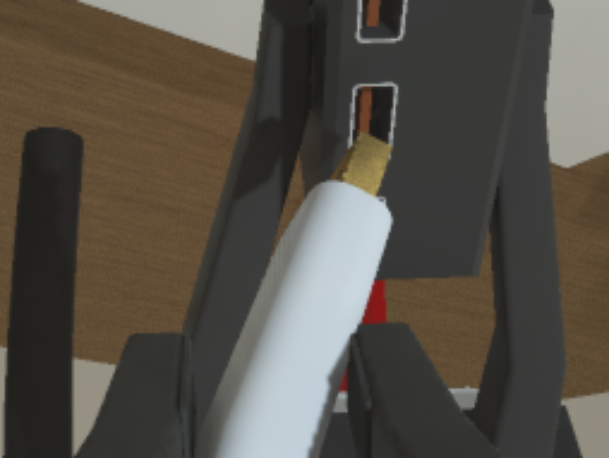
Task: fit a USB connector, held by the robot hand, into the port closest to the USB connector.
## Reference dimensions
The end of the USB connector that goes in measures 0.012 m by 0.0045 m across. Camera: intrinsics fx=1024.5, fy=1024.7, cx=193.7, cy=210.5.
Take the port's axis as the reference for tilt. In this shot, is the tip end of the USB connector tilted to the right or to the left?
It's tilted to the right.
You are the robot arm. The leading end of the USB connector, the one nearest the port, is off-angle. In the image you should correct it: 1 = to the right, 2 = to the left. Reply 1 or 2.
2
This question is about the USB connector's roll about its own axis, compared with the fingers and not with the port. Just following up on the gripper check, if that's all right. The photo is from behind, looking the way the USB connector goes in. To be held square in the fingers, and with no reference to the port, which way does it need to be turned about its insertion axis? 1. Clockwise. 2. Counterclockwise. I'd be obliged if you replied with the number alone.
2
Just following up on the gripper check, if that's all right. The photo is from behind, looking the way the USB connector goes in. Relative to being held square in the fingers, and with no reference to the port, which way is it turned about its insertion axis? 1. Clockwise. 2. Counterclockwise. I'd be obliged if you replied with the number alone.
1
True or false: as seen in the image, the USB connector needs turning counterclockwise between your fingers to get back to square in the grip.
True
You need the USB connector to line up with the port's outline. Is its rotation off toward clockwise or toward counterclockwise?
It's off toward clockwise.
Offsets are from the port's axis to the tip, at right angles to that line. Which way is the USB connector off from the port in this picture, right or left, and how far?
Left, 3 mm
